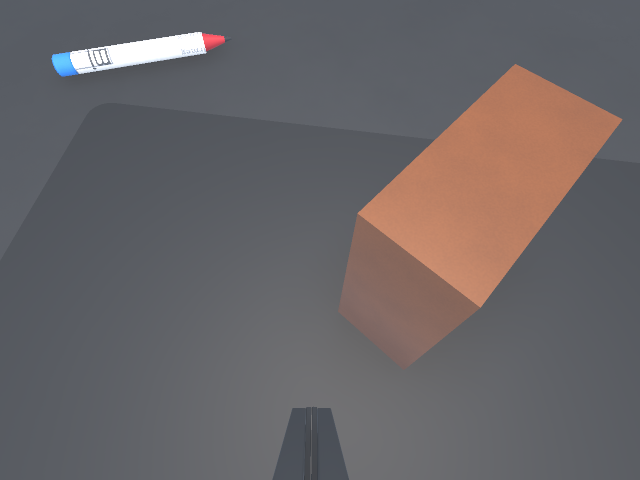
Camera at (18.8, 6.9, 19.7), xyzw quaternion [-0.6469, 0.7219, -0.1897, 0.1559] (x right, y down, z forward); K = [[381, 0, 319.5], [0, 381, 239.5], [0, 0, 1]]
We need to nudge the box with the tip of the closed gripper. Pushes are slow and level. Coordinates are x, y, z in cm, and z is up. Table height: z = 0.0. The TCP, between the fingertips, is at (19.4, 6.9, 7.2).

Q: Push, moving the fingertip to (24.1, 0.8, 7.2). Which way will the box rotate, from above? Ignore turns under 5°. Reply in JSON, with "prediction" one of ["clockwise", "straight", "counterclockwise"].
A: {"prediction": "counterclockwise"}

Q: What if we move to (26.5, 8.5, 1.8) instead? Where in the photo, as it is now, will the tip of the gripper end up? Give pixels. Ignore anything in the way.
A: (264, 278)

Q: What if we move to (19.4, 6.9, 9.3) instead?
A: (311, 420)

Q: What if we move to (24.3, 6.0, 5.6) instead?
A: (320, 285)

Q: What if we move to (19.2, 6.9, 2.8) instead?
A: (311, 435)

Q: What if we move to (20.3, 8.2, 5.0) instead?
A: (271, 402)

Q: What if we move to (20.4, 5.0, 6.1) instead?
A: (363, 385)
